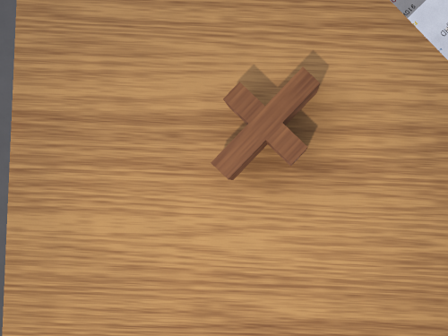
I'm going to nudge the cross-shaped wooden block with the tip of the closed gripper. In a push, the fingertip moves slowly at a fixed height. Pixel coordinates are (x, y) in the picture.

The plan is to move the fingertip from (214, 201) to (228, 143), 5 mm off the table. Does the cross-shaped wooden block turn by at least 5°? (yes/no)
yes
